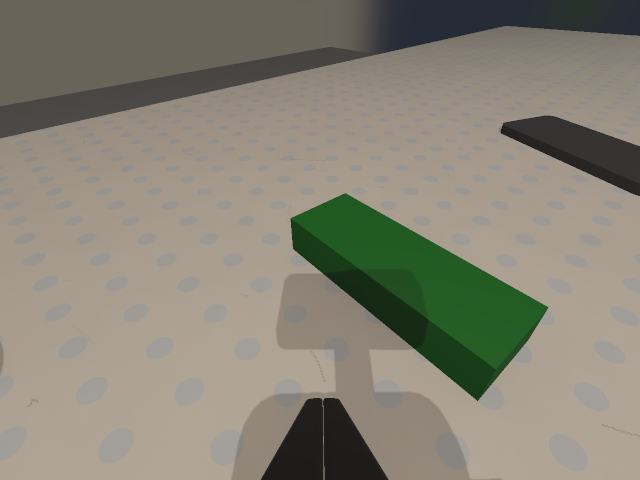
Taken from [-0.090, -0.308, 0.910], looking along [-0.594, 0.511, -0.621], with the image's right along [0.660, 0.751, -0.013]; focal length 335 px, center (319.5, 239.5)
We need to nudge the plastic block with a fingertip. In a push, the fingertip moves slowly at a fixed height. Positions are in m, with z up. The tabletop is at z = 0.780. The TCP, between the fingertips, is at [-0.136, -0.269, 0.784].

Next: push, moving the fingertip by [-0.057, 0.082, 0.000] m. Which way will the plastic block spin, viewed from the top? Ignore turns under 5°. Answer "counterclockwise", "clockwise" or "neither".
clockwise
